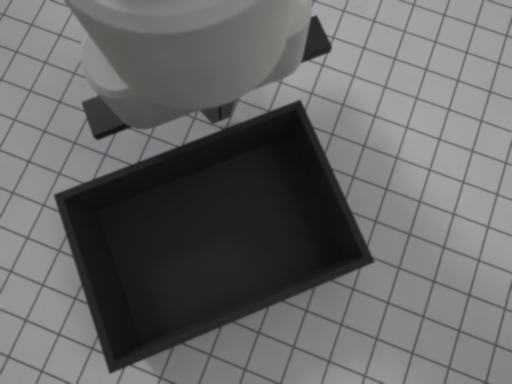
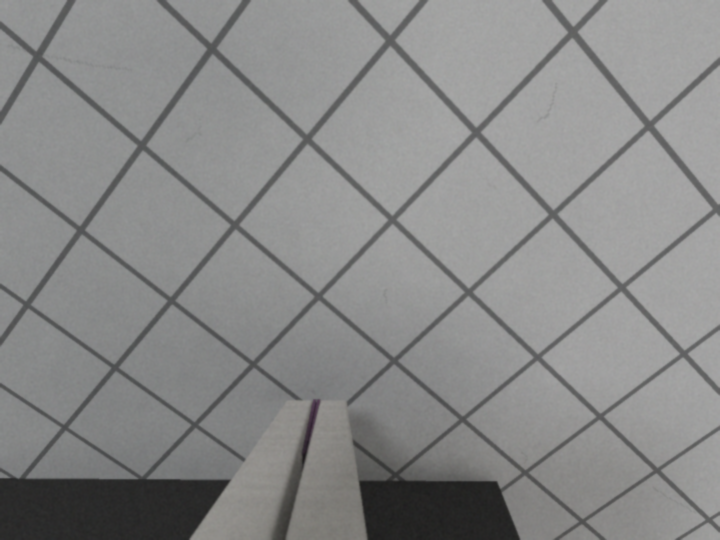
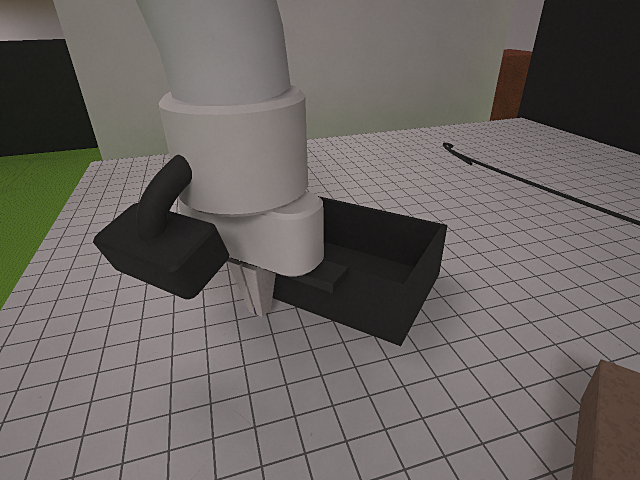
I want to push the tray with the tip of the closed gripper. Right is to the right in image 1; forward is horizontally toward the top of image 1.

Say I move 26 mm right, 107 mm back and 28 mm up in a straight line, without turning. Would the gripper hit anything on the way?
Yes.
